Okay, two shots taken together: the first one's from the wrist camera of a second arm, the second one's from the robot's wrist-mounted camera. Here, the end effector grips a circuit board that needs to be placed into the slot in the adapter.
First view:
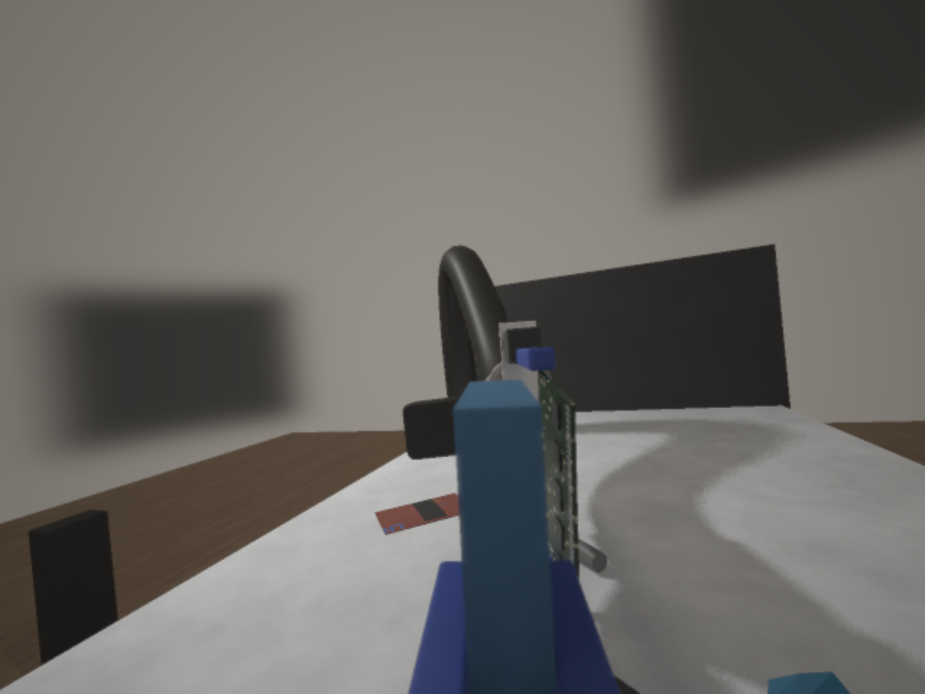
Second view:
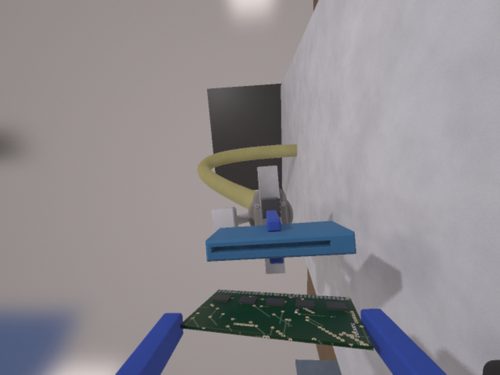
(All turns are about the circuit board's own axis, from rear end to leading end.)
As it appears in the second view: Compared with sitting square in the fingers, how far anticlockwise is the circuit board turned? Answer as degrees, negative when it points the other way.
-1
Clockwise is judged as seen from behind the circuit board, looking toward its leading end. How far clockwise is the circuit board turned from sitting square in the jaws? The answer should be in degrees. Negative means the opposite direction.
1
